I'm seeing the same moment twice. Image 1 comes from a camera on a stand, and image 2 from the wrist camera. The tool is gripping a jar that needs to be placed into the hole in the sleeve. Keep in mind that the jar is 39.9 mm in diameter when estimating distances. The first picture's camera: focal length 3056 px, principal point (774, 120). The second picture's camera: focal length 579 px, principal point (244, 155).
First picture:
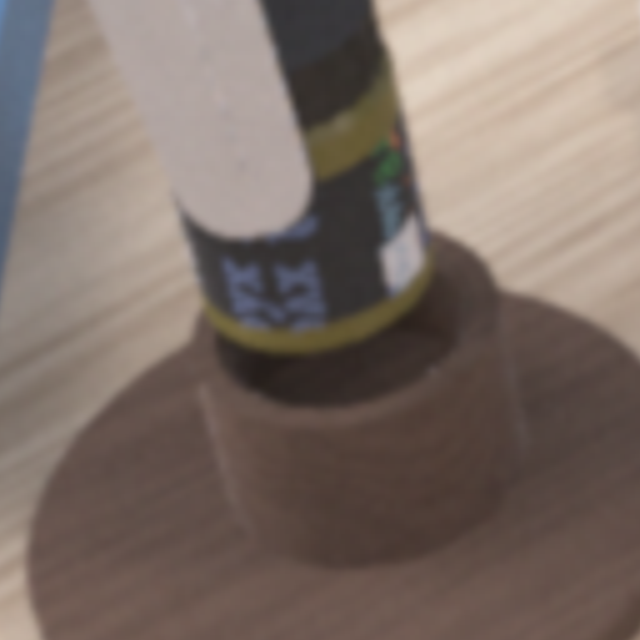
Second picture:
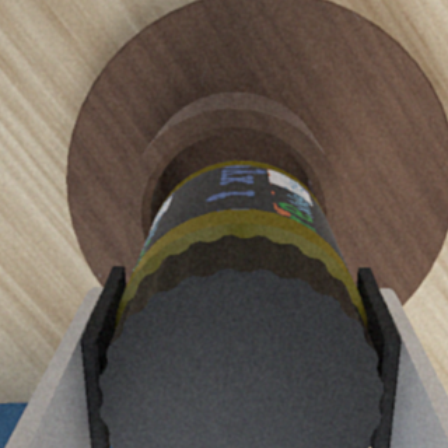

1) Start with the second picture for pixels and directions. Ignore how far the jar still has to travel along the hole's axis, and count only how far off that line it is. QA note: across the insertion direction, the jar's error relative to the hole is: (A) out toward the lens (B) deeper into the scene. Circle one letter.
B

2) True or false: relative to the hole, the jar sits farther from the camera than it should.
True
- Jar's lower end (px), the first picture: (319, 281)
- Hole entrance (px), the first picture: (345, 320)
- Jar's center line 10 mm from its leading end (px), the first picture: (308, 235)
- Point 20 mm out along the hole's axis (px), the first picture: (324, 229)
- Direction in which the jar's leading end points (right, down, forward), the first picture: [0.09, 0.79, 0.60]
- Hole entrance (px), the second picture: (233, 218)
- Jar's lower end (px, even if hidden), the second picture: (241, 243)
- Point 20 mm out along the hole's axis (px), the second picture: (232, 249)
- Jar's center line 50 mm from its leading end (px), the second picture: (241, 373)
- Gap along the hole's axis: 11 mm
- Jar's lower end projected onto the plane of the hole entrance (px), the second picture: (241, 227)
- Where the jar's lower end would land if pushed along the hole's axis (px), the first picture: (330, 328)

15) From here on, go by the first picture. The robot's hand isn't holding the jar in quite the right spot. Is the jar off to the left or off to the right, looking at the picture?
It's off to the left.

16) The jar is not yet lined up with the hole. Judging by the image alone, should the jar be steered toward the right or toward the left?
Toward the right
